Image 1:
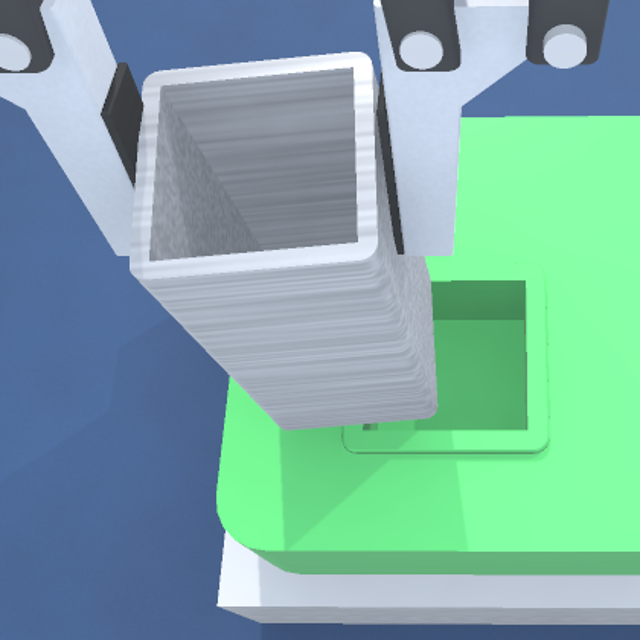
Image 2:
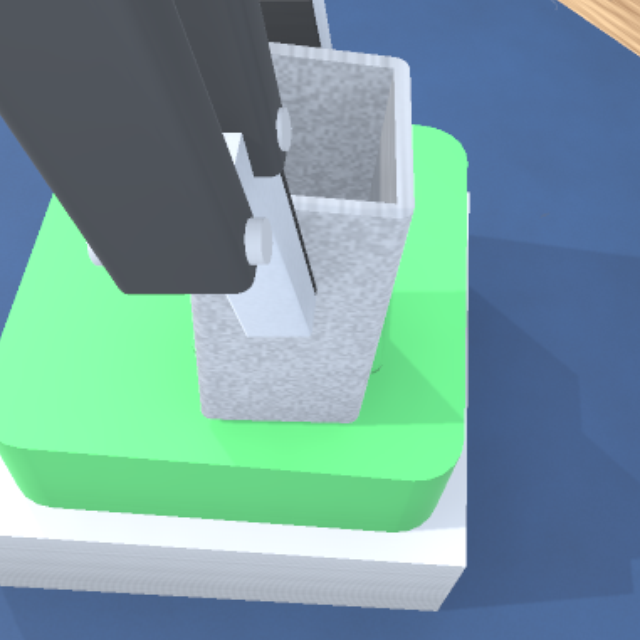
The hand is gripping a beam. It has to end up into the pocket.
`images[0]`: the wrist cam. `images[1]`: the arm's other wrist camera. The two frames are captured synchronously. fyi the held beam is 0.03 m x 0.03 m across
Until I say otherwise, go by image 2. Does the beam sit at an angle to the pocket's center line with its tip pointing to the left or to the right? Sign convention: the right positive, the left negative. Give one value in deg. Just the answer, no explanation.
-1

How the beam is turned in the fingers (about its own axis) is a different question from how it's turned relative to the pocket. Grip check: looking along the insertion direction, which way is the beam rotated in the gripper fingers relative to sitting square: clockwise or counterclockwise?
Counterclockwise

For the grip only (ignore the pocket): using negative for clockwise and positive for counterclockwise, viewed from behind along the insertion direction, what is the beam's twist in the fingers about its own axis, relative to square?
4°

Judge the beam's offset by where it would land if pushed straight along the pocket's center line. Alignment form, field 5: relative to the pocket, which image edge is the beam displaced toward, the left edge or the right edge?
Left edge

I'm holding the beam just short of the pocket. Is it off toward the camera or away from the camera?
It's off toward the camera.

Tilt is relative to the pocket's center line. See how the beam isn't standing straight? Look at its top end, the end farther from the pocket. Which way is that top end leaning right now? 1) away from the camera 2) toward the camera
2

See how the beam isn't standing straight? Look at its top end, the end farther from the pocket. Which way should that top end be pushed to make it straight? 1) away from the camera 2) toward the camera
1

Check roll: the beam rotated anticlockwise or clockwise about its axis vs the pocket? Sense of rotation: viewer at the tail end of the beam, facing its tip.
anticlockwise

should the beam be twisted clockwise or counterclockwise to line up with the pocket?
clockwise
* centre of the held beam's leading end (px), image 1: (355, 348)
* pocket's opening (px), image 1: (446, 353)
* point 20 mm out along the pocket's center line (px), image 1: (439, 311)
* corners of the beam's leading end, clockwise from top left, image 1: (278, 283), (430, 269), (438, 417), (276, 431)
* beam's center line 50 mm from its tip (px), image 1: (290, 226)
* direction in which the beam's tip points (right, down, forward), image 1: [0.06, 0.37, 0.93]
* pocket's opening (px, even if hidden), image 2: (298, 284)
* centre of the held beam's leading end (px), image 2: (284, 352)
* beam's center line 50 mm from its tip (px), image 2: (297, 201)
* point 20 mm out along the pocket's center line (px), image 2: (302, 227)
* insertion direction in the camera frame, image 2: [-0.20, 0.56, 0.81]
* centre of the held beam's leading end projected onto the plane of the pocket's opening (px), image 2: (284, 354)
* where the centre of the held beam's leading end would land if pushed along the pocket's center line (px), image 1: (356, 349)
